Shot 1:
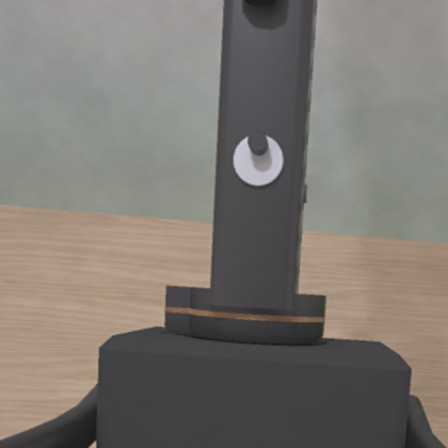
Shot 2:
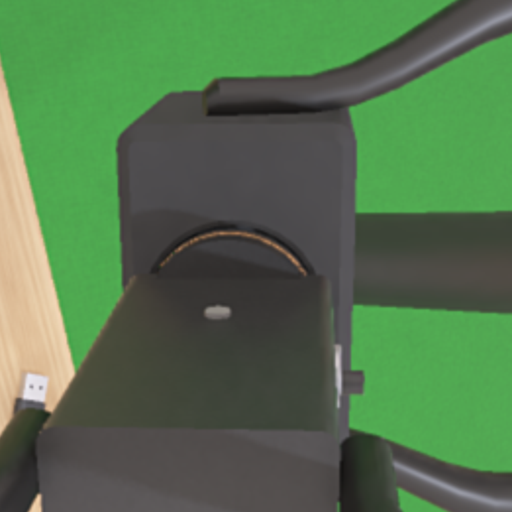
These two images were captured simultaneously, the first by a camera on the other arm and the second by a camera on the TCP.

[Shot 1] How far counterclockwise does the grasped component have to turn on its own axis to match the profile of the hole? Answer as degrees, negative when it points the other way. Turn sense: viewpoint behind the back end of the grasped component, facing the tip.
0

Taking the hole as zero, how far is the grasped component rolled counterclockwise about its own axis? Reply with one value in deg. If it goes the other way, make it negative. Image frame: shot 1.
0

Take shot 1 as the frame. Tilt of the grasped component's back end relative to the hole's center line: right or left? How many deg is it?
0°

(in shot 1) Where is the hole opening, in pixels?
[255, 338]

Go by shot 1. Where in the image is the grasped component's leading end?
[256, 337]

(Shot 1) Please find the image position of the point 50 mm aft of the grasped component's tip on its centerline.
[270, 82]

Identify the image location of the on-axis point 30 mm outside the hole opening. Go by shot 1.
[264, 188]

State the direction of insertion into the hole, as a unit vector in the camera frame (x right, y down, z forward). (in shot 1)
[-0.06, 0.99, 0.13]

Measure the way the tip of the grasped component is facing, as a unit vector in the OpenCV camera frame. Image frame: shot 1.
[-0.06, 0.99, 0.13]

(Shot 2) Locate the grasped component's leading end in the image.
[232, 310]

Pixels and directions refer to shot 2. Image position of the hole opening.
[232, 310]

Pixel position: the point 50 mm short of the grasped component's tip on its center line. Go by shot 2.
[205, 423]

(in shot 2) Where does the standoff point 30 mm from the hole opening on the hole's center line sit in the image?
[218, 370]

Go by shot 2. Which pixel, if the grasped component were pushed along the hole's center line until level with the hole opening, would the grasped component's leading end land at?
[232, 310]

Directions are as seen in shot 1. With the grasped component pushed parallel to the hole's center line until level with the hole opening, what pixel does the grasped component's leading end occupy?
[256, 338]
